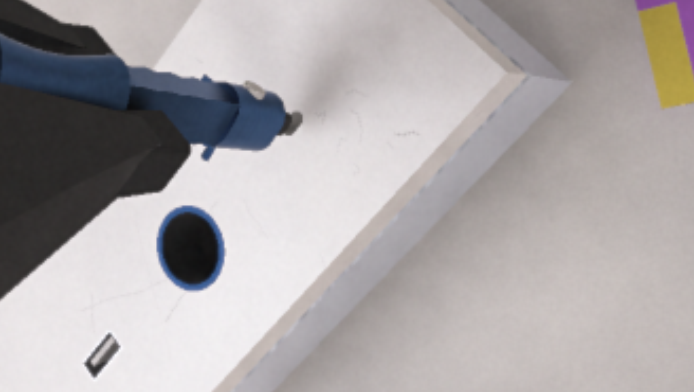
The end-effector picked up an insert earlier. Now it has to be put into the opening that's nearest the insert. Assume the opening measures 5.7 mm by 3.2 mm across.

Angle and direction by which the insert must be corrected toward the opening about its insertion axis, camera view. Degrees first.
9° clockwise

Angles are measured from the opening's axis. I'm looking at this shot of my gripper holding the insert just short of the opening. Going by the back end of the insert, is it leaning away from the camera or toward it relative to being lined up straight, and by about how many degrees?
Away from the camera, 4°

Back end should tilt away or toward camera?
toward

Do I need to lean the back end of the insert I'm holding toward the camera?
Yes.

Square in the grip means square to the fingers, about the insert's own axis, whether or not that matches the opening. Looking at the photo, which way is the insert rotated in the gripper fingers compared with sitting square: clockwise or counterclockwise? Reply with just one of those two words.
counterclockwise

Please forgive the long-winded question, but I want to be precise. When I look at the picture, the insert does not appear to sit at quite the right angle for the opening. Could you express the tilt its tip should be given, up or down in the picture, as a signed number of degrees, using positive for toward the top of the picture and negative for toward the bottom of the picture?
+6°
